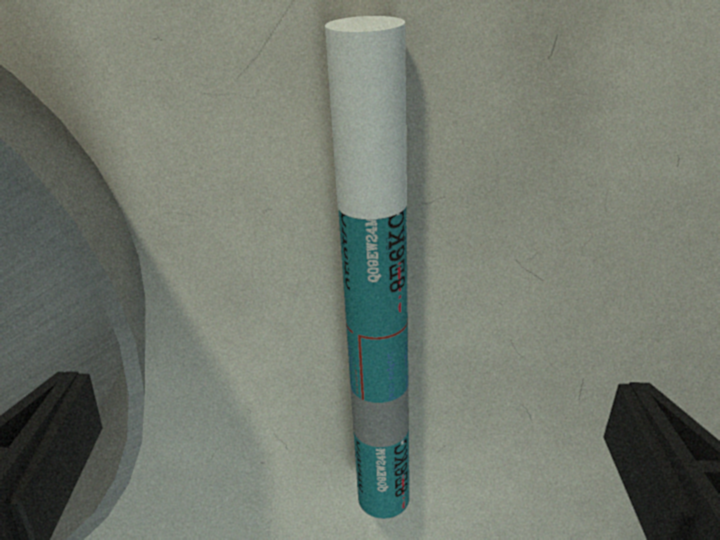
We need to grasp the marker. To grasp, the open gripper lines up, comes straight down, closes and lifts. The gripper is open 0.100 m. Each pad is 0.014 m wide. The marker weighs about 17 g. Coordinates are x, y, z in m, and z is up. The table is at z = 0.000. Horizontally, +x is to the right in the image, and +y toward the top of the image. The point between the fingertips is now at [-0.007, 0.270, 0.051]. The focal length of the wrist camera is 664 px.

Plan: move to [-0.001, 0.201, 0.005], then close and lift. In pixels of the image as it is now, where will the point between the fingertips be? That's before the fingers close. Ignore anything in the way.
[378, 471]

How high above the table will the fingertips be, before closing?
0.005 m

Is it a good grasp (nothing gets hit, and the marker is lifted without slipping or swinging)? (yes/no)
yes

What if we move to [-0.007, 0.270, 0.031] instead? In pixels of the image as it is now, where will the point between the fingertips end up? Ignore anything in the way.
[355, 343]

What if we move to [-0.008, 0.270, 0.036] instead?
[352, 356]

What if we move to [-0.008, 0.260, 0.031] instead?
[352, 375]

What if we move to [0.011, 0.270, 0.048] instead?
[445, 395]

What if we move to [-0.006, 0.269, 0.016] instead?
[360, 307]

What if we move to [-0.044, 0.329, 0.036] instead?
[136, 80]

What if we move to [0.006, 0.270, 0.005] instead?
[410, 280]

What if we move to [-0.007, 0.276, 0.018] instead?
[355, 285]
